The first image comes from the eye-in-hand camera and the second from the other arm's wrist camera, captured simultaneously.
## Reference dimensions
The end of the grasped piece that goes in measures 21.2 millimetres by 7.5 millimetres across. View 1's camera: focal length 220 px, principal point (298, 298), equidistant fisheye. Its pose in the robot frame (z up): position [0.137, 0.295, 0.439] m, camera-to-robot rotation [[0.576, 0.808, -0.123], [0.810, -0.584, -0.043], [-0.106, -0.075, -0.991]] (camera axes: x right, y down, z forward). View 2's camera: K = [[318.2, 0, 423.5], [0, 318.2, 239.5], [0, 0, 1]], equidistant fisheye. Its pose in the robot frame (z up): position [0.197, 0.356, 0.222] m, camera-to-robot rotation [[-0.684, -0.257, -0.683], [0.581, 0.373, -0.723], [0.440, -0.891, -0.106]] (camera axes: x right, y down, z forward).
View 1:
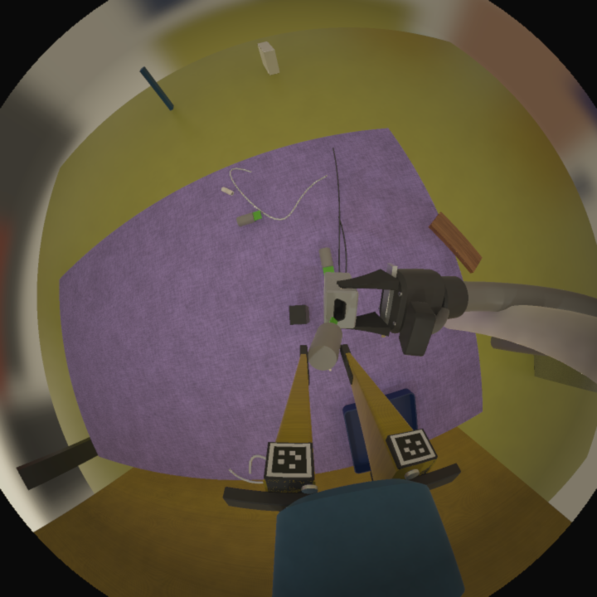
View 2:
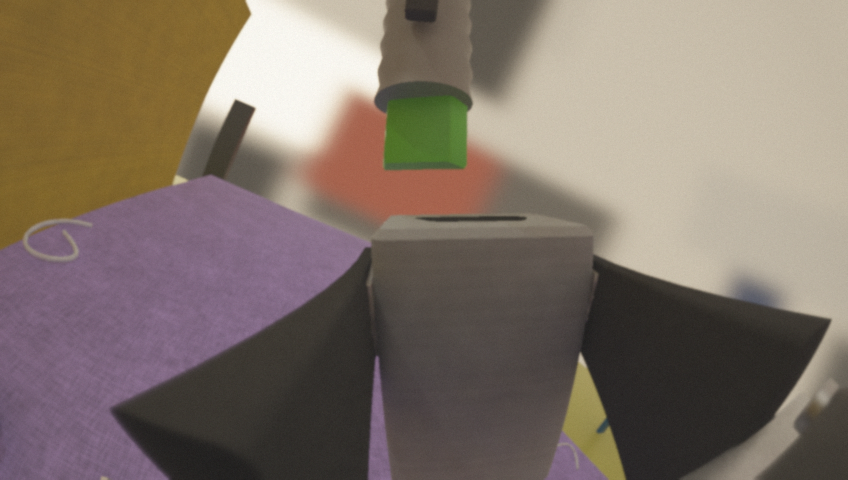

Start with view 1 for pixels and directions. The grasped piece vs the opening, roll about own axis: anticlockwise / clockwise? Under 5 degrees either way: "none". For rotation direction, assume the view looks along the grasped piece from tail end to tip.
clockwise

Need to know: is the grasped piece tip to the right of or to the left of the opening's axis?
left

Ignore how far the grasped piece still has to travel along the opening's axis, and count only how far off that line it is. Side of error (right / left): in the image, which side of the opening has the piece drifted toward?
Left

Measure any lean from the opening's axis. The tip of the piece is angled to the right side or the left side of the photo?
It is angled to the right side.

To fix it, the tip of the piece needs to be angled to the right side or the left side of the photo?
It needs to be angled to the left side.

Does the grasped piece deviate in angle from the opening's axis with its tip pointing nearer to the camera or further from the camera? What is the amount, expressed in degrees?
5 degrees further

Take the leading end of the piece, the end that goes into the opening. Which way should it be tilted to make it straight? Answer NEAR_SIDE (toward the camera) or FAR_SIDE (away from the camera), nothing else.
NEAR_SIDE

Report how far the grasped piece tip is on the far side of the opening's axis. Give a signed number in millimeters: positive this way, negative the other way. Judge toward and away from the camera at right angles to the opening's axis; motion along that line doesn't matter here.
9.9

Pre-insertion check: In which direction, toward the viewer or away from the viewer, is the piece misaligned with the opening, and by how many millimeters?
Away from the viewer, 9.9 mm

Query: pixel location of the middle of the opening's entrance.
(339, 310)

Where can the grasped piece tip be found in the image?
(331, 326)

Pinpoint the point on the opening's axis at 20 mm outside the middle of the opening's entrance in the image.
(341, 320)

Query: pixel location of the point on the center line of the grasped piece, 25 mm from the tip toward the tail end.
(327, 339)

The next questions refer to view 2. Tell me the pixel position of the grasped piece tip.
(420, 166)

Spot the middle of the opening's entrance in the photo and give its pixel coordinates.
(475, 218)

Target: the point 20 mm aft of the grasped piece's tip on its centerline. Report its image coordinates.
(423, 90)

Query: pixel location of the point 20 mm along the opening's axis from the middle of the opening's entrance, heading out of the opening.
(473, 126)

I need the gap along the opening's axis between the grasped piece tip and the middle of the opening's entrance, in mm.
11.9

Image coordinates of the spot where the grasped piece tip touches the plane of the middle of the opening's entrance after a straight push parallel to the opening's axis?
(421, 216)

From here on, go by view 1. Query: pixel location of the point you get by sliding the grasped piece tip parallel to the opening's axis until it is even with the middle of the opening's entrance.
(331, 320)

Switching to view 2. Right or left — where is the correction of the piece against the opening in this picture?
Right

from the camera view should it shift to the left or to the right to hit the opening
to the right
